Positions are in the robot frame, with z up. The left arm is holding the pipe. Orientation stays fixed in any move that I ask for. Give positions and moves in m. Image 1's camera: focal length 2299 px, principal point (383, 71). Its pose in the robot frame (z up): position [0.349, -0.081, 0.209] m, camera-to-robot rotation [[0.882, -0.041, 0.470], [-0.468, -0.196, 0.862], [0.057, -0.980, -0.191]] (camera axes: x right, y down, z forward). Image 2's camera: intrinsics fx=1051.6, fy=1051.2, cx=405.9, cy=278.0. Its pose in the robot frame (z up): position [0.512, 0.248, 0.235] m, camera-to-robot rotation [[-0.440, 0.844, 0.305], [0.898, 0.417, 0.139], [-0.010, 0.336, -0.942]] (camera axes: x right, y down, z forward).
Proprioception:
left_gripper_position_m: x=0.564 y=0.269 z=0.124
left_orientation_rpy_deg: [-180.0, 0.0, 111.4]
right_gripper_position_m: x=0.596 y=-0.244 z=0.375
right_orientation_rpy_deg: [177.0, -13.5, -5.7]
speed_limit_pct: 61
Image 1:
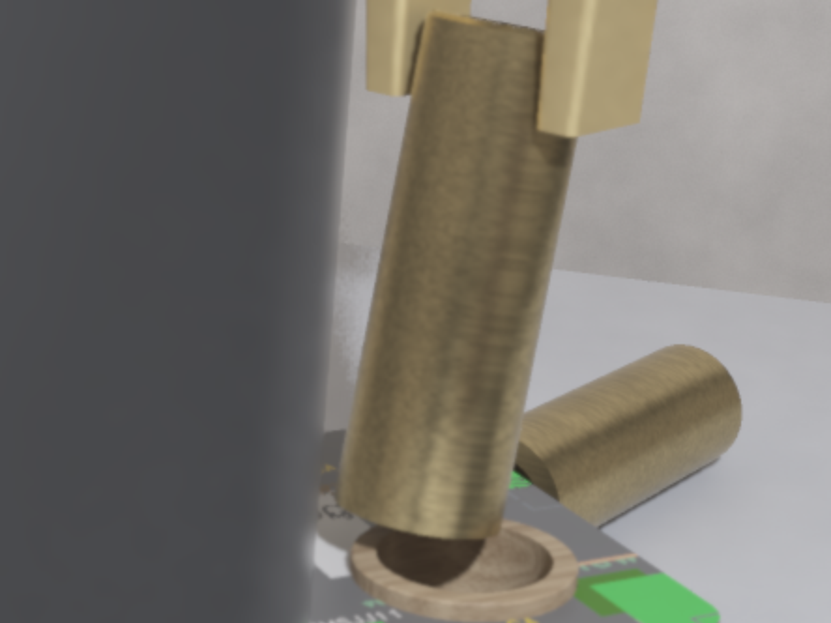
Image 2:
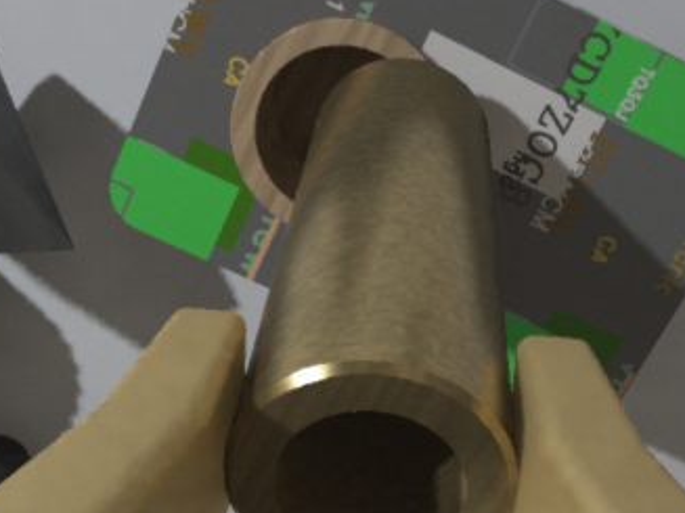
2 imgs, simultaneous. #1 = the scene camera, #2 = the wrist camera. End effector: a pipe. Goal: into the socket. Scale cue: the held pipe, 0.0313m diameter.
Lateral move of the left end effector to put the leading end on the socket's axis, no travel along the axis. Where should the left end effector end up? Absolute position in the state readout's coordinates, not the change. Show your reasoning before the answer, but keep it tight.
Now at x=0.564 y=0.269 z=0.124
Move by x=0.005 y=-0.010 z=0.000
x: 0.564 + 0.005 = 0.569
y: 0.269 - 0.010 = 0.259
z: 0.124 + 0.000 = 0.124
Answer: x=0.569 y=0.259 z=0.124
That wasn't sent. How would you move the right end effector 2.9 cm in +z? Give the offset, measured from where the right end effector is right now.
x=0.000 y=0.000 z=0.029
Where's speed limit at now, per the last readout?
61%
